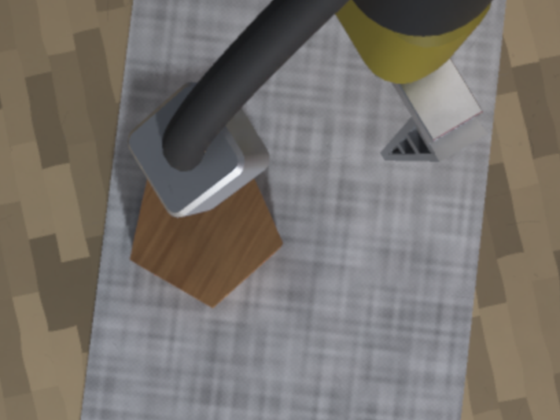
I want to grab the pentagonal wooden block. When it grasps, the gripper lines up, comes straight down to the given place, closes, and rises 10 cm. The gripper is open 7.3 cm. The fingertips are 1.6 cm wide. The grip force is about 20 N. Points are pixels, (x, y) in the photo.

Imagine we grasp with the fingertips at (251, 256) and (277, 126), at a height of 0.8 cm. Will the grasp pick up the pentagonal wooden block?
No.
